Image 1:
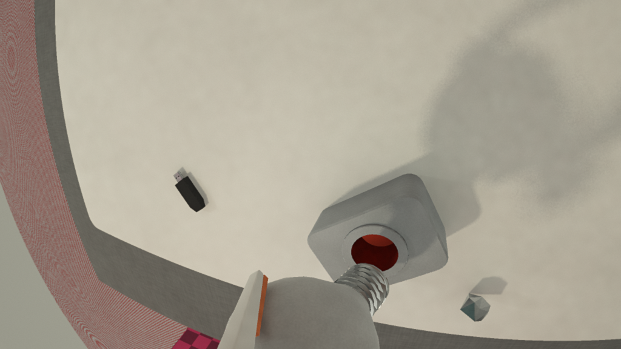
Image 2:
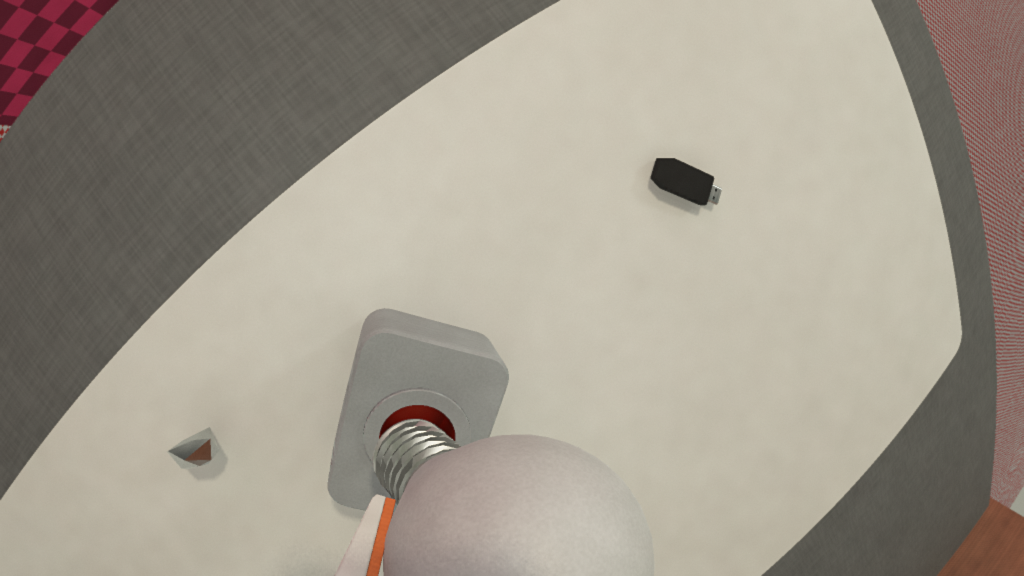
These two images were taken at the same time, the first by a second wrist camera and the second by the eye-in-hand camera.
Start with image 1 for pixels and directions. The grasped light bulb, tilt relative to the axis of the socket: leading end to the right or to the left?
right

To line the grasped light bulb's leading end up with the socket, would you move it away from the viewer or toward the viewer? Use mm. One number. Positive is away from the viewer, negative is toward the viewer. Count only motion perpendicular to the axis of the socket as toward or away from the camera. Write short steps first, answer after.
Image 1: leading end at (367,283), socket at (374,254)
Image 2: leading end at (409,454), socket at (417,439)
Let g be the gap along the axis, d the offset away from image 1's camera, and s the offset to the right in image 1
s ≈ 0.0 mm
In image 1 it looks 16.3 mm out along the axis: 0.62 g + 0.79 d = 16.3
In image 2 it looks 4.5 mm out along the axis: 0.49 g - 0.74 d + 0.47 s = 4.5
Solving: g = 18.5 mm, d = 6.1 mm
Final answer: -6.1

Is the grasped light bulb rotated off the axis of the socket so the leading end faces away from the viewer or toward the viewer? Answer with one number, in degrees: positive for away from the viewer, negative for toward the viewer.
10
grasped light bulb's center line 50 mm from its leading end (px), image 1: (315,337)
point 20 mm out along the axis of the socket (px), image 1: (369,277)
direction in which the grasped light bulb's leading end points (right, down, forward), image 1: [0.56, -0.16, 0.81]
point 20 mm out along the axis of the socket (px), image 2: (422,469)
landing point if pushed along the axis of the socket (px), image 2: (406,427)
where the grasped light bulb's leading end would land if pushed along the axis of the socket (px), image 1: (372,262)

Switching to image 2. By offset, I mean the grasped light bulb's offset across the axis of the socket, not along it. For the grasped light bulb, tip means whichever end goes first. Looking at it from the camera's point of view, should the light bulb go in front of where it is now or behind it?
behind
